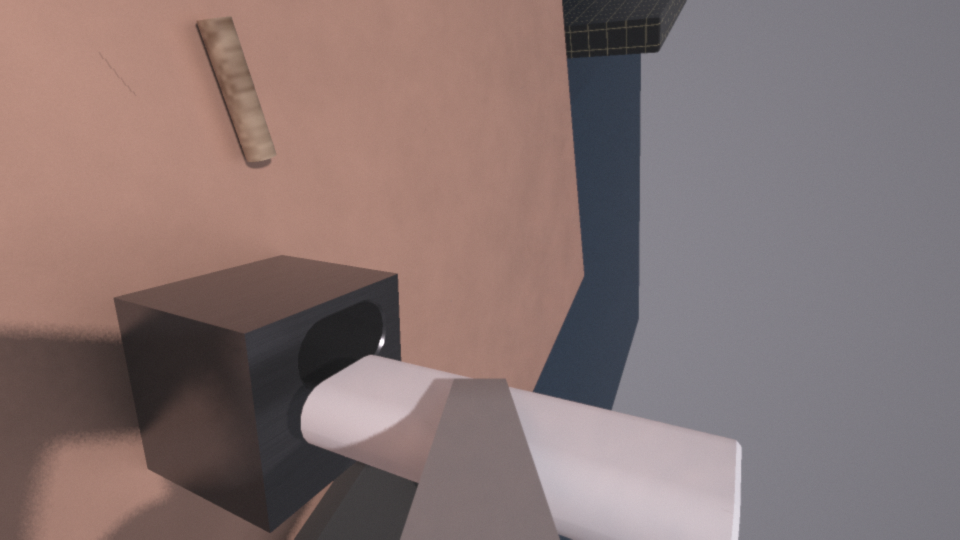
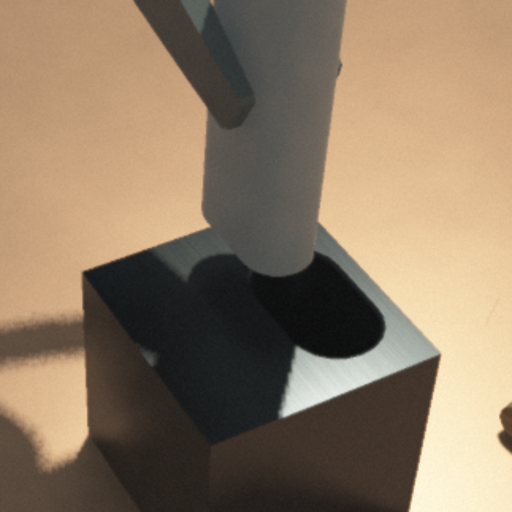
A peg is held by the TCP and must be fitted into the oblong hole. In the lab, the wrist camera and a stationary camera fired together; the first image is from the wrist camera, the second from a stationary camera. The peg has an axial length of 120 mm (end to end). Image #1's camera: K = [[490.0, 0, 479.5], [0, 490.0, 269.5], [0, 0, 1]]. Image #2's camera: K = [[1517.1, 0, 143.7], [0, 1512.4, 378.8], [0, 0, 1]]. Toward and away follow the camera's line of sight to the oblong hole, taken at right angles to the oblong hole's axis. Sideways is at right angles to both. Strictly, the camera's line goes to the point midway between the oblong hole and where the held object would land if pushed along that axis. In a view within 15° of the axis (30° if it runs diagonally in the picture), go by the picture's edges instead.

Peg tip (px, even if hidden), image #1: (344, 396)
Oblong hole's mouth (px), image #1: (346, 343)
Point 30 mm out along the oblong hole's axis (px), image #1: (410, 359)
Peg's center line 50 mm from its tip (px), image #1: (471, 433)
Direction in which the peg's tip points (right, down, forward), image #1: [-0.88, -0.11, 0.45]
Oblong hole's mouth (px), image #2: (315, 301)
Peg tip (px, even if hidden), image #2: (256, 233)
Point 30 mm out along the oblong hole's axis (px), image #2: (324, 221)
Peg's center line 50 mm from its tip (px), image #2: (270, 86)
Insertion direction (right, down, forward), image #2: [0.00, 0.69, 0.72]
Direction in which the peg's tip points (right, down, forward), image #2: [-0.02, 0.70, 0.71]
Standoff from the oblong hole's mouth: 15.1 mm
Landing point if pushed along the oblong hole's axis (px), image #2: (253, 273)
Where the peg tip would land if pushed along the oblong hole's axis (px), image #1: (312, 386)

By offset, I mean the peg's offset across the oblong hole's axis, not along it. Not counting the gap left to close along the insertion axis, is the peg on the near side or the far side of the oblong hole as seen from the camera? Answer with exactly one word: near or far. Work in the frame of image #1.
near

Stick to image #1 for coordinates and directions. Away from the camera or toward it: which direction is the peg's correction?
Away from the camera.

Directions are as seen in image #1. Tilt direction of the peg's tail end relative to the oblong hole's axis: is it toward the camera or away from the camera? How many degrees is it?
Toward, 1°

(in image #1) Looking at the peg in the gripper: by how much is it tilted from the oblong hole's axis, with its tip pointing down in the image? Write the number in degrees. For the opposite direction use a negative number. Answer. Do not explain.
1
